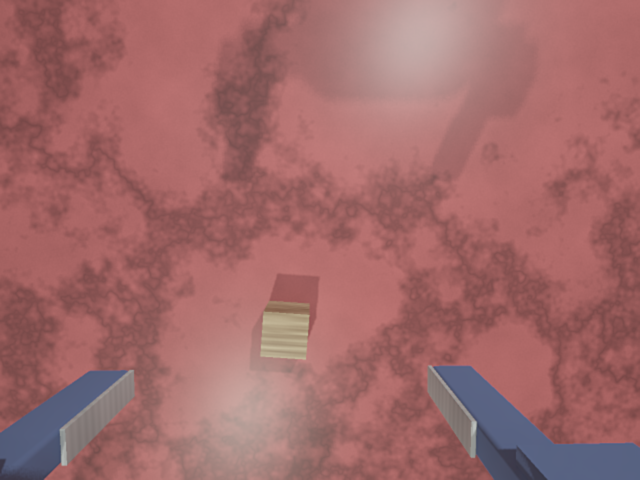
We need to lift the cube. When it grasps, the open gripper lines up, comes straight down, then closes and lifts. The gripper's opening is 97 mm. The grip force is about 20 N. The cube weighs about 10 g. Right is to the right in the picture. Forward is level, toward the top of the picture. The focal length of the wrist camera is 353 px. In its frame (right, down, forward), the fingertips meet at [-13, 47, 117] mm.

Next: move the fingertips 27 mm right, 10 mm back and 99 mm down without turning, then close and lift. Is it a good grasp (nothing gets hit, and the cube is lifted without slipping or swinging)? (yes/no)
yes

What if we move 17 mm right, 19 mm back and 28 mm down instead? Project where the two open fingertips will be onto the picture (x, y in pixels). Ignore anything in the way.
[211, 395] and [444, 391]

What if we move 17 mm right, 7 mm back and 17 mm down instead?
[203, 379] and [456, 376]

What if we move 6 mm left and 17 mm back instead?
[118, 431] and [409, 426]

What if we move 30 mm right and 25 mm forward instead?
[223, 307] and [516, 304]
